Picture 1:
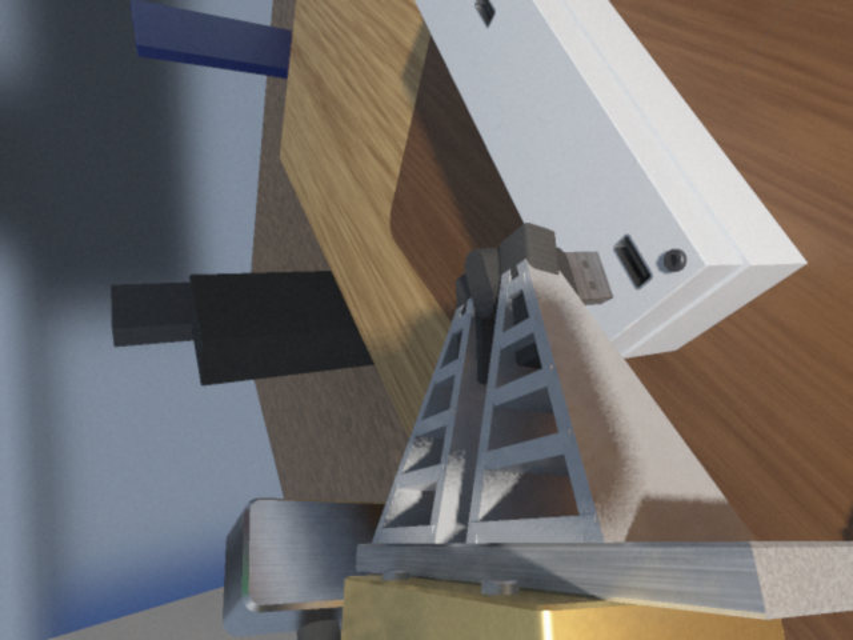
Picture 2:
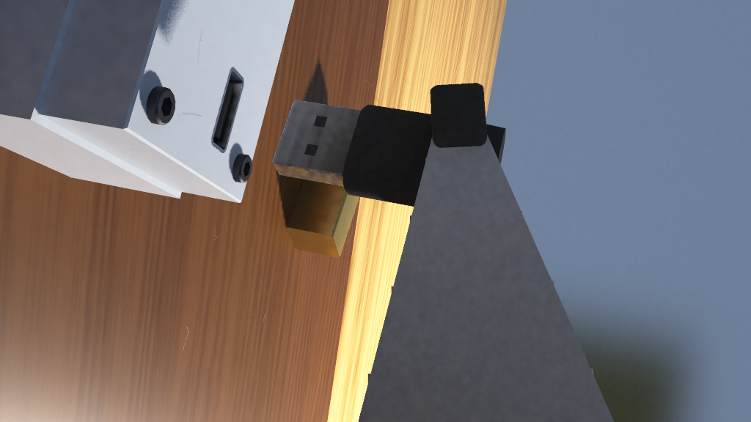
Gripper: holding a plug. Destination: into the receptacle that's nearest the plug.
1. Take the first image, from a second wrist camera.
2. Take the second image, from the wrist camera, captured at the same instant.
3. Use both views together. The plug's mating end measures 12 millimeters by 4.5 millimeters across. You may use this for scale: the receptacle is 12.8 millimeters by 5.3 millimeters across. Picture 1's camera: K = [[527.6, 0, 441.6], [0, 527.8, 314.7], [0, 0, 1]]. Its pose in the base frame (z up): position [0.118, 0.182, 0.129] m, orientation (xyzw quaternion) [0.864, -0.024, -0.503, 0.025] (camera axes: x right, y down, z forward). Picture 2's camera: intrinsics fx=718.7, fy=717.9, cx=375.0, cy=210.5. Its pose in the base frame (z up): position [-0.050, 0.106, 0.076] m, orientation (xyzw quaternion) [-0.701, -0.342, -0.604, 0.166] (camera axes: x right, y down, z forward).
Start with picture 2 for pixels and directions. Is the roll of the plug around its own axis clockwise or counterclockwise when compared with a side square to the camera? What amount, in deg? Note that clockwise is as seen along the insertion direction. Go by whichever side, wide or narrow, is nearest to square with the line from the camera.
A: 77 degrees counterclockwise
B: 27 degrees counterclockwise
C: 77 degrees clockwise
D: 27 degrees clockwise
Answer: D
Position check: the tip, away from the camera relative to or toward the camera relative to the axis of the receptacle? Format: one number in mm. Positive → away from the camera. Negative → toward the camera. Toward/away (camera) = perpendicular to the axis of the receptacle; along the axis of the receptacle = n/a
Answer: -2.4
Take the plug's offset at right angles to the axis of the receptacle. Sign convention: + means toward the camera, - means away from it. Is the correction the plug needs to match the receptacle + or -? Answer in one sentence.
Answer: The correction is -.
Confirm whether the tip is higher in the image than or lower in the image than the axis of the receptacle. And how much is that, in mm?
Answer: 2.7 mm lower
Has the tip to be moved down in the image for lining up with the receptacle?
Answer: No
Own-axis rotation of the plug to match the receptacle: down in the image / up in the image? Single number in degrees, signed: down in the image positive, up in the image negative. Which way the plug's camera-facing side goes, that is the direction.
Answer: 11
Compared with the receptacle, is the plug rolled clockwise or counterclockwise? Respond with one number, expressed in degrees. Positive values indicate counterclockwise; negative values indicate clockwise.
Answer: -11
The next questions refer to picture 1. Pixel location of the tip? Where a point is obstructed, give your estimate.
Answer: (599, 277)
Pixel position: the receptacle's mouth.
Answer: (632, 261)
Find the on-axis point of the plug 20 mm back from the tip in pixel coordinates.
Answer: (534, 280)
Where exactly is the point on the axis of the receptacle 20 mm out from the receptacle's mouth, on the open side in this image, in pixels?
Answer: (572, 263)
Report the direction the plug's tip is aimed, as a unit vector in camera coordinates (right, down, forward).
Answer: [0.87, -0.07, 0.49]
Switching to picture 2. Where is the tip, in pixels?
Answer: (285, 136)
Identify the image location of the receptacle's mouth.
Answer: (228, 110)
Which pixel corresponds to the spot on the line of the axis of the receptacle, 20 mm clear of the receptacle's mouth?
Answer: (339, 128)
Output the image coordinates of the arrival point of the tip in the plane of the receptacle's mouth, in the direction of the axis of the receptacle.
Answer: (219, 125)
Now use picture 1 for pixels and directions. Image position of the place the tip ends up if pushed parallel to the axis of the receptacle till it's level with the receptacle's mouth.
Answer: (634, 276)
